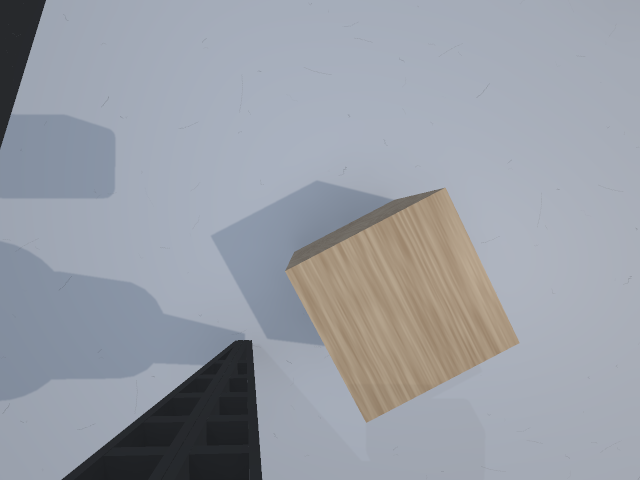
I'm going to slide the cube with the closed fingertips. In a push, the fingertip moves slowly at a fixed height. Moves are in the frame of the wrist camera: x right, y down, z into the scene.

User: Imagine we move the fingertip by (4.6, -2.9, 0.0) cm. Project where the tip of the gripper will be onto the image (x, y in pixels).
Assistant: (339, 298)

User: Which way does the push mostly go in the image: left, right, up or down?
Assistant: right

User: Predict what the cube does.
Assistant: It slides along with almost no turn.
